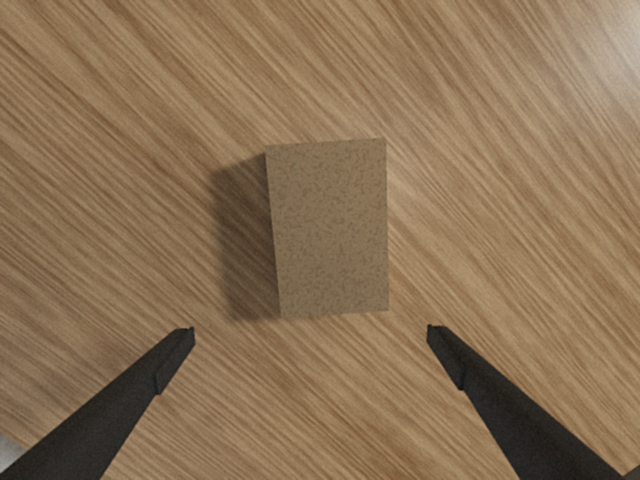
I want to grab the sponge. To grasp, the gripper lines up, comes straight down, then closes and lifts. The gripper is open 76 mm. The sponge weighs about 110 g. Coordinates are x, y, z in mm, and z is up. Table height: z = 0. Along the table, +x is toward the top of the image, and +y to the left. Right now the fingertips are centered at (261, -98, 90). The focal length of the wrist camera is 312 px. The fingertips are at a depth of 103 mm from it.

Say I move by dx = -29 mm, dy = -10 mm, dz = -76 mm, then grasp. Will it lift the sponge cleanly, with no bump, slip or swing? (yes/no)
no

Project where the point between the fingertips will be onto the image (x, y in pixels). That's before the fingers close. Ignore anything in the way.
(330, 314)

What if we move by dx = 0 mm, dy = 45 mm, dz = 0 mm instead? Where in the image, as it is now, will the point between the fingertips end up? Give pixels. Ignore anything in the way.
(174, 335)

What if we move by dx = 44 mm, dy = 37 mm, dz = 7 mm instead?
(177, 201)

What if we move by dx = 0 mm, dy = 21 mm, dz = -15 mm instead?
(255, 313)

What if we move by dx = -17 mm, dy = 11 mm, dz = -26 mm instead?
(286, 339)
